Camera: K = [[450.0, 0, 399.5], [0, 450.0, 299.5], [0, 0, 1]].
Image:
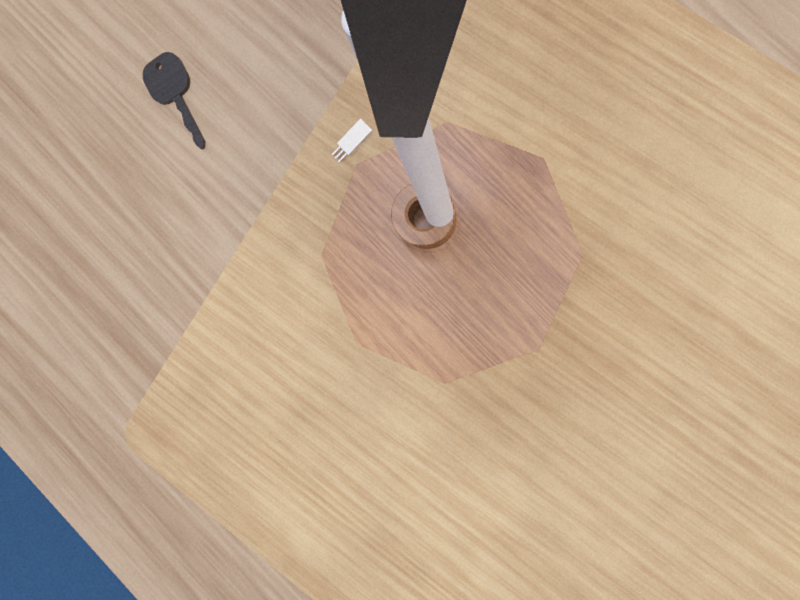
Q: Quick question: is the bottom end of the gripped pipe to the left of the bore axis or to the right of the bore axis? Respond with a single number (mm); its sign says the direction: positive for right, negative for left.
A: 8.5
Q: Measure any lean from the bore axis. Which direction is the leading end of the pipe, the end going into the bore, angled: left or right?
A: right
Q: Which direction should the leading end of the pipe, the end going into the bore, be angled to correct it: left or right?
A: left
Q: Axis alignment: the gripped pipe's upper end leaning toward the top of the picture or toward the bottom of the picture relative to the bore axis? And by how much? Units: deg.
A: up, 14°
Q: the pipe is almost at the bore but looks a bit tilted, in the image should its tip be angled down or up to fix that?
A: its tip should be angled up.
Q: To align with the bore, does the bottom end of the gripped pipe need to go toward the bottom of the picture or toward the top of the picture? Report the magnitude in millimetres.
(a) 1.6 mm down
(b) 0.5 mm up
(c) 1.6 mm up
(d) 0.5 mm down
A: c
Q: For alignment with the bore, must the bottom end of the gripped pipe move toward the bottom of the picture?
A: no
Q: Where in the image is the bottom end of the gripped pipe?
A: (439, 213)
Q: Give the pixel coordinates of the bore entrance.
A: (422, 213)
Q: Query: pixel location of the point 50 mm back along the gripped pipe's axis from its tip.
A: (419, 156)
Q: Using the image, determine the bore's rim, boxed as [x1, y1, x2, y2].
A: [407, 198, 437, 228]
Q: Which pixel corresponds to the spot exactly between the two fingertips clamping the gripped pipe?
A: (401, 91)
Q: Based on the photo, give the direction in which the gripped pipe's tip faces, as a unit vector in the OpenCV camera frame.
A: [0.22, 0.19, 0.96]
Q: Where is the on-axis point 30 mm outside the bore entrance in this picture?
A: (414, 202)
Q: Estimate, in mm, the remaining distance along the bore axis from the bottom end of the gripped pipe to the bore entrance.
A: Hard to tell when looking along the axis: about 0 to 20 mm. A look from the side would settle it.
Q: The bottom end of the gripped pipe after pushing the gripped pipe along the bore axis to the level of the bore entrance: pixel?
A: (441, 216)
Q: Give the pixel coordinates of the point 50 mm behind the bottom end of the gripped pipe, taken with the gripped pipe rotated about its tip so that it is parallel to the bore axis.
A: (429, 191)
